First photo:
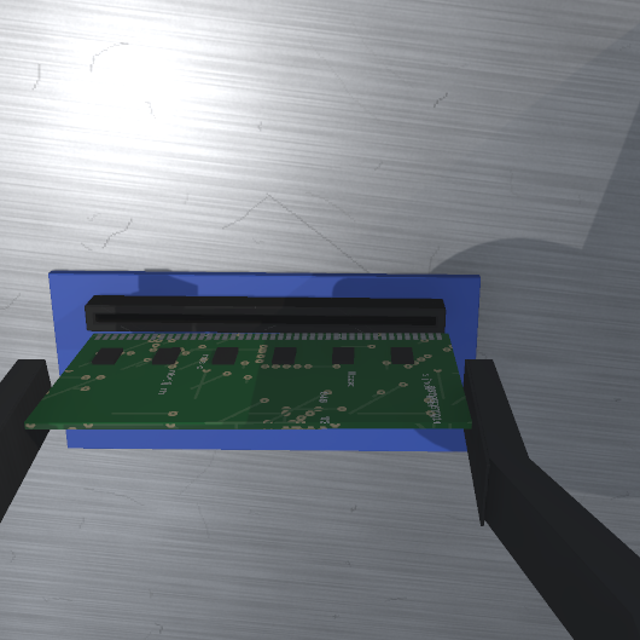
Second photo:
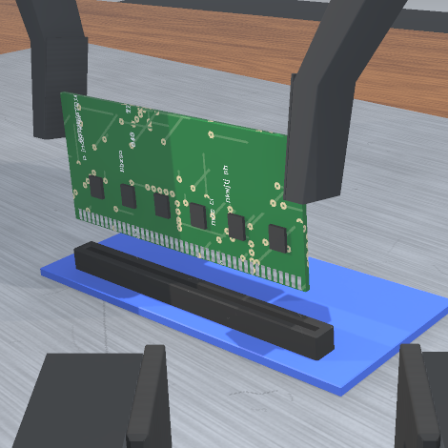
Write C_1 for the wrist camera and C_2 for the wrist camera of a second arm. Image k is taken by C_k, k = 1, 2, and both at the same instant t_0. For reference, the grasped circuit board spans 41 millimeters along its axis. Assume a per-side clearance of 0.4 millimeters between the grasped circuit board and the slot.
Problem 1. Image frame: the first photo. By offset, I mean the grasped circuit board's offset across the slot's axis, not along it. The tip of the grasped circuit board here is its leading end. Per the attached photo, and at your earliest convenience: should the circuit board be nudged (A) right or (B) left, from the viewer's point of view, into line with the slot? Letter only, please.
B
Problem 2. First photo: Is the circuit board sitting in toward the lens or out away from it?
in
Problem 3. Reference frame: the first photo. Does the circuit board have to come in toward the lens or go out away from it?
out
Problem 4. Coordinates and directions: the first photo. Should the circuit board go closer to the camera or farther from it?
Farther
